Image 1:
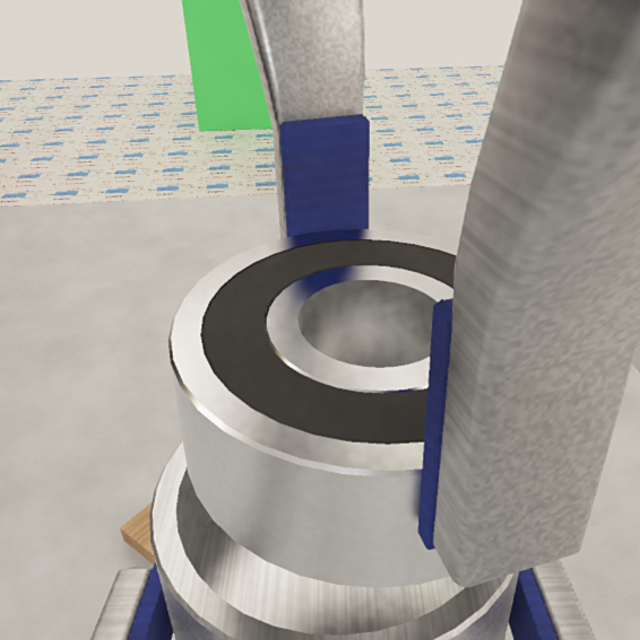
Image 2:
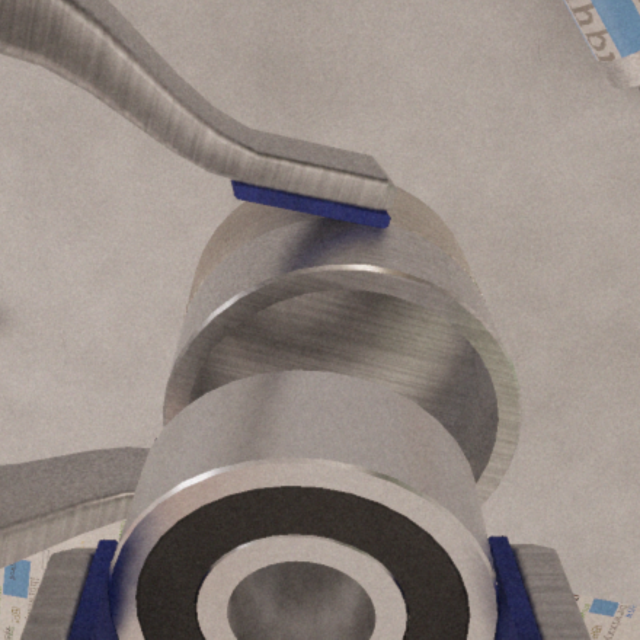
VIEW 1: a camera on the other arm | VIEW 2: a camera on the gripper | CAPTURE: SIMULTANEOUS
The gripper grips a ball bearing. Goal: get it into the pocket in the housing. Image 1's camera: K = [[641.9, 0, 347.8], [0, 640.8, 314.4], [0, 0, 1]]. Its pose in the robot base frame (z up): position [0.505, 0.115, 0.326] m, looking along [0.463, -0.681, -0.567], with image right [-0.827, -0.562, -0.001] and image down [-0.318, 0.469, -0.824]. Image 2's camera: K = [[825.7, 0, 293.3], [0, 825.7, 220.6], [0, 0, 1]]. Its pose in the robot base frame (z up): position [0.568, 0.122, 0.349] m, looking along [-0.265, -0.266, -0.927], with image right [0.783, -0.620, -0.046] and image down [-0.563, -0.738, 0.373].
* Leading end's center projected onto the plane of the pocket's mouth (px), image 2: (305,441)
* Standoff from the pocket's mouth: 12 mm
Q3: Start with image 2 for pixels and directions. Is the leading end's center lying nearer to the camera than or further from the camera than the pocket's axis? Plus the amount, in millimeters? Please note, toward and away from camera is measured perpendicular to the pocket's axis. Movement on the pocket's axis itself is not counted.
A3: 2 mm further
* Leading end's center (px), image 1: (367,425)
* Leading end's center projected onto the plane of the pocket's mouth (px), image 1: (366,507)
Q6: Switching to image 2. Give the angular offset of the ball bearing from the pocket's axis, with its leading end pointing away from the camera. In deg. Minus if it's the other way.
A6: -1
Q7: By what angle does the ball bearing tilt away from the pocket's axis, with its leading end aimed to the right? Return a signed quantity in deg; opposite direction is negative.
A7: 3
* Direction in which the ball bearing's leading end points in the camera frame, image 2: [0.06, -0.40, 0.91]
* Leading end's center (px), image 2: (307,513)
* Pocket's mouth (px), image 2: (342,428)
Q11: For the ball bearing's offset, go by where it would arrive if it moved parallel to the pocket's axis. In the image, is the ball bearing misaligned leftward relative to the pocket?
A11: Yes
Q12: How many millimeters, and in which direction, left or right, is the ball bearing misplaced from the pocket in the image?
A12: 4 mm, left
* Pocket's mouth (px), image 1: (338,483)
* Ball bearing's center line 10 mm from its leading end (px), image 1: (372,345)
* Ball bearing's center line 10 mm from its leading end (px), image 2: (302,590)
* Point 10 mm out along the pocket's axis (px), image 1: (337,416)
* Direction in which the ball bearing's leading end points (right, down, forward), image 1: [-0.03, 0.82, 0.57]
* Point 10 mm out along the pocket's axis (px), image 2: (347,486)
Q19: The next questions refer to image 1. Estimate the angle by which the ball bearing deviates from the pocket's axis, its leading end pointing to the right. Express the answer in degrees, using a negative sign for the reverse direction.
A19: -2
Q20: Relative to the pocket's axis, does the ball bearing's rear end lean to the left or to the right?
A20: Right
